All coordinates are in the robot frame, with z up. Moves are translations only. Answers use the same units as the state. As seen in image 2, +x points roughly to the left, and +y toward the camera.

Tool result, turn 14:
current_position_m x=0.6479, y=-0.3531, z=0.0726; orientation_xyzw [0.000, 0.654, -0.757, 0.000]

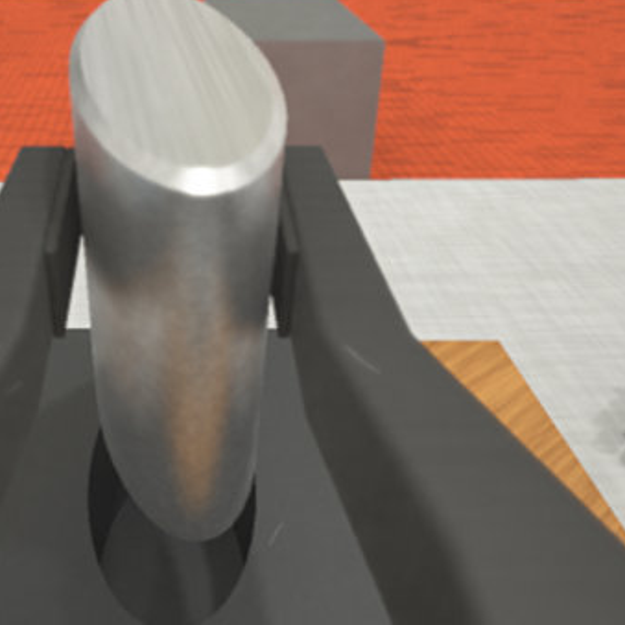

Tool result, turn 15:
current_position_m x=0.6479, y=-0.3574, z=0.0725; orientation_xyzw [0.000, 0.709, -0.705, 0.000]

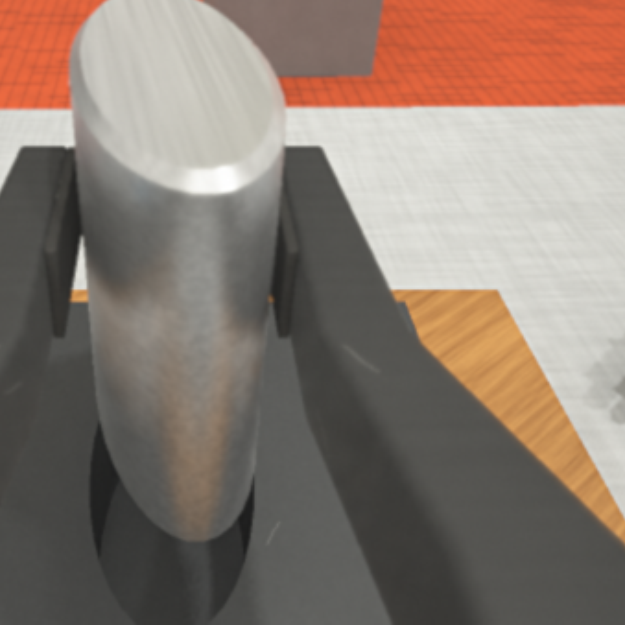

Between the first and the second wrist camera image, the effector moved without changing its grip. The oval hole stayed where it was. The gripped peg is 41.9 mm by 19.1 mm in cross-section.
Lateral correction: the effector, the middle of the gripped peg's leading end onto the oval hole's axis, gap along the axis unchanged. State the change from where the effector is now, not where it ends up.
x=0.0000, y=0.0026, z=0.0000
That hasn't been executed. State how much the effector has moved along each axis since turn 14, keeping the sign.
x=0.0000, y=-0.0043, z=-0.0001
